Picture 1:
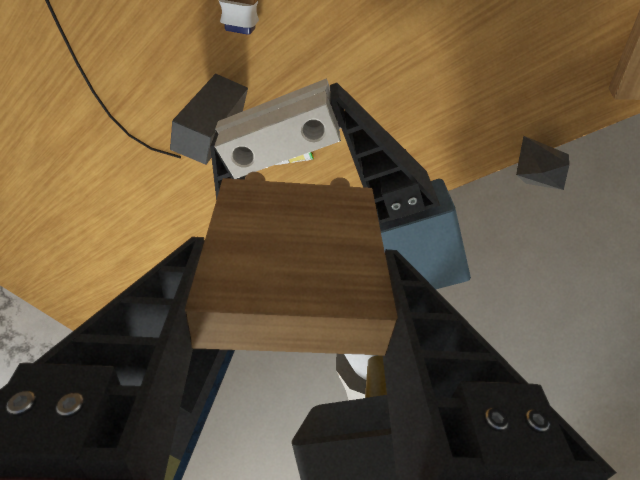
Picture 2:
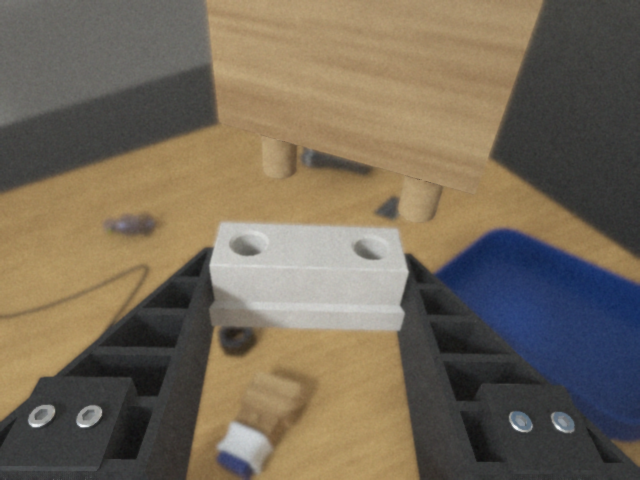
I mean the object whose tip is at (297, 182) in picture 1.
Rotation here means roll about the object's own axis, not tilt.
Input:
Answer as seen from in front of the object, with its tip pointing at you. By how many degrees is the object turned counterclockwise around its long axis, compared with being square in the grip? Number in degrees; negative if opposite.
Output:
-1
